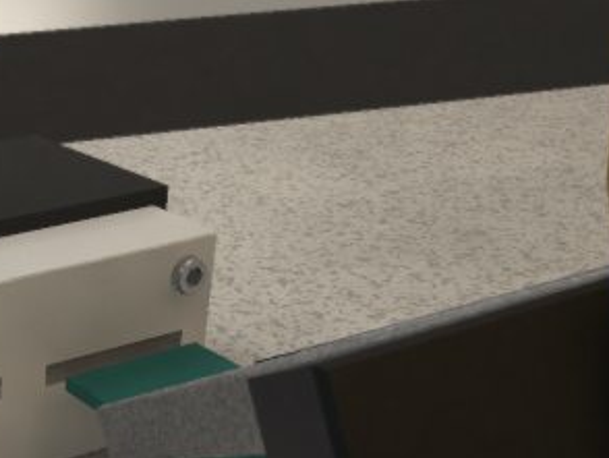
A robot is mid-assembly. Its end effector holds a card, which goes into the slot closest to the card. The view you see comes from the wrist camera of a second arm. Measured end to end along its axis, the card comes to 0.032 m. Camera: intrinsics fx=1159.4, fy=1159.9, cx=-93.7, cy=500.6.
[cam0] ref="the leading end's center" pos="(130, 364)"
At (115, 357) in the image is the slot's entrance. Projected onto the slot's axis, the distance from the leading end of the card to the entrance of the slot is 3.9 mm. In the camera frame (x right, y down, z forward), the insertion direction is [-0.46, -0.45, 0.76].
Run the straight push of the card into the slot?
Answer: Yes. It's lined up and straight, so guide it straight in.
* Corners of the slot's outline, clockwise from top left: (46, 365), (182, 329), (180, 350), (45, 386)
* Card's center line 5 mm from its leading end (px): (151, 377)
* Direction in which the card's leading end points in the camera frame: [-0.46, -0.45, 0.77]
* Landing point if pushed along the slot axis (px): (115, 355)
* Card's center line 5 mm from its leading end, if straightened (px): (151, 377)
